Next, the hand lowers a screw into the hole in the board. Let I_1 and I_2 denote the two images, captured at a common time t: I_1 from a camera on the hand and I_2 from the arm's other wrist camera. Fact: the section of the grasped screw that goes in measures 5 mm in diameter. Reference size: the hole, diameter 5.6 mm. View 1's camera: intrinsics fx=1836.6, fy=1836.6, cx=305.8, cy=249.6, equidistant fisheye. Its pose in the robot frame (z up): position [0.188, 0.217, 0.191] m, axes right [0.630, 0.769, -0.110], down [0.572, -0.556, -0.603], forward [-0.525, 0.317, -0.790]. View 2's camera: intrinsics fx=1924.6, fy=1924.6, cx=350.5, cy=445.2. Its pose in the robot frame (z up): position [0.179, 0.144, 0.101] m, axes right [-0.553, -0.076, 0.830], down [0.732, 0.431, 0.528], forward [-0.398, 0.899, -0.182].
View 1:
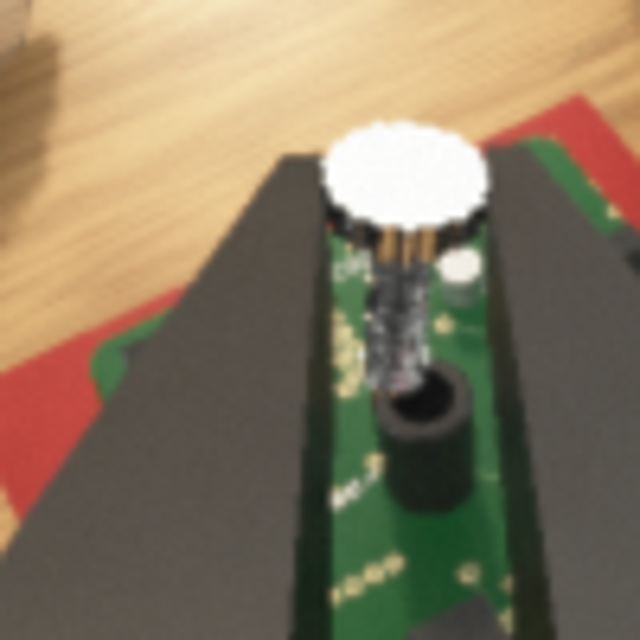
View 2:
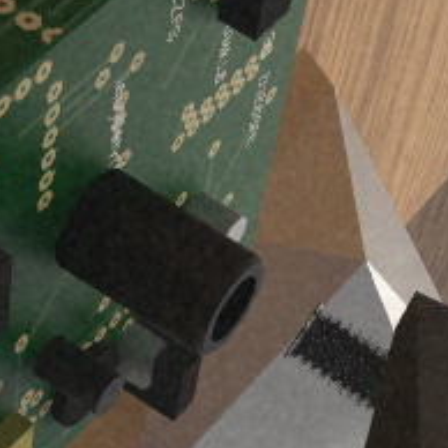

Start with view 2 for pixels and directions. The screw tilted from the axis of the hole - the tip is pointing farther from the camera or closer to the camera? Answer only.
closer
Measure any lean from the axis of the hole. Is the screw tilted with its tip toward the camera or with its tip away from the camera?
It's tilted 14° with its tip toward the camera.
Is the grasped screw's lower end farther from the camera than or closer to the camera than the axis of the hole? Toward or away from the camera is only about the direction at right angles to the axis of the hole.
closer
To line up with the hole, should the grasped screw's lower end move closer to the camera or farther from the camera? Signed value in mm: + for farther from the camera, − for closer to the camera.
2.2
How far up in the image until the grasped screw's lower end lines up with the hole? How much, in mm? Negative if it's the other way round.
-1.3
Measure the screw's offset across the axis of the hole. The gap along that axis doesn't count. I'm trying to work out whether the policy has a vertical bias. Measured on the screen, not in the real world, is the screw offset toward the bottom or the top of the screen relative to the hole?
Top
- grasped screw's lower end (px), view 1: (392, 375)
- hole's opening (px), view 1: (422, 396)
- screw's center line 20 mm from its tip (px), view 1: (406, 178)
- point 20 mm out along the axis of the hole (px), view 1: (405, 250)
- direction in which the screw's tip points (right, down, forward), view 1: [-0.02, 0.76, 0.66]
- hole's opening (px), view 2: (234, 308)
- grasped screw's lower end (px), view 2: (301, 329)
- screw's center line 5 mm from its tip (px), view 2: (360, 368)
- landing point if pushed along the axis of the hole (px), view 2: (236, 288)
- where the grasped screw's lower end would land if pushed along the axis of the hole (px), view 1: (397, 412)
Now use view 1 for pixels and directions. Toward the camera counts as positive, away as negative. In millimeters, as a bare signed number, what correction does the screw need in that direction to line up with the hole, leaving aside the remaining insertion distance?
-1.3
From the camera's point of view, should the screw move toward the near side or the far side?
Toward the far side.
